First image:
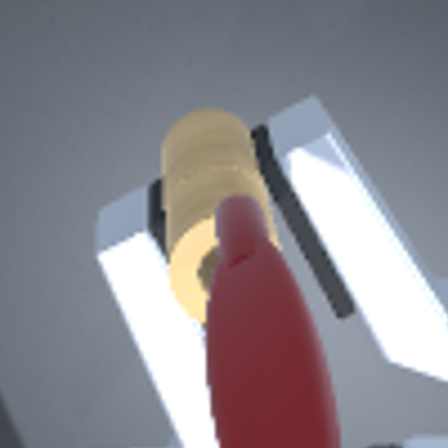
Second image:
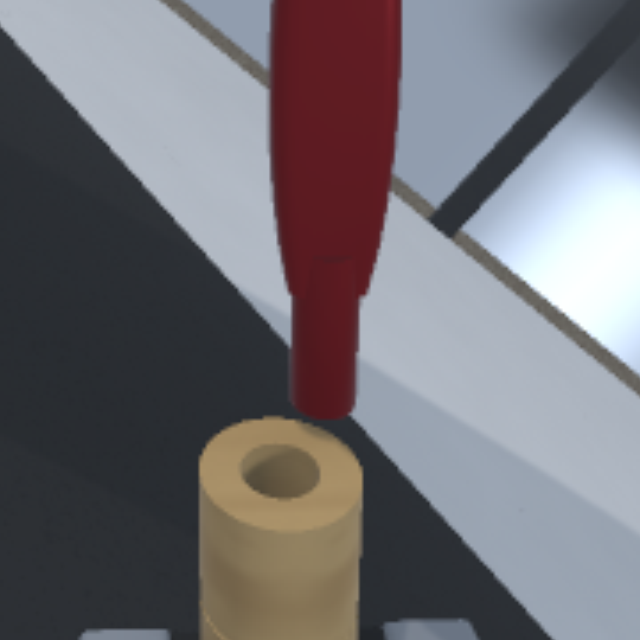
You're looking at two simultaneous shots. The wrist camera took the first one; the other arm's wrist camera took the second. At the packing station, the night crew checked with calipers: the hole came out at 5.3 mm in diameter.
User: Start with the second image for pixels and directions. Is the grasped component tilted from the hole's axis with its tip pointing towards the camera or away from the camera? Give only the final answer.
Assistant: Towards
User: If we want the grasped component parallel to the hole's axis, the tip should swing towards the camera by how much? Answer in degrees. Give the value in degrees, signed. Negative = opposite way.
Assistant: -3
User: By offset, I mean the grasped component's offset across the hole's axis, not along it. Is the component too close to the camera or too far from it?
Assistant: Too far
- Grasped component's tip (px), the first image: (239, 218)
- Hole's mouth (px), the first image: (226, 272)
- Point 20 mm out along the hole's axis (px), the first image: (248, 418)
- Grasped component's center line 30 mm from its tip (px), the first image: (276, 424)
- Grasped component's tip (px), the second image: (322, 401)
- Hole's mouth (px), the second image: (280, 470)
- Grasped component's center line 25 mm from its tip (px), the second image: (333, 53)
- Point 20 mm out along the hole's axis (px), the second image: (284, 186)
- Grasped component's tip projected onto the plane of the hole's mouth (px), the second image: (321, 421)
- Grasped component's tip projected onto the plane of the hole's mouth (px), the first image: (237, 209)
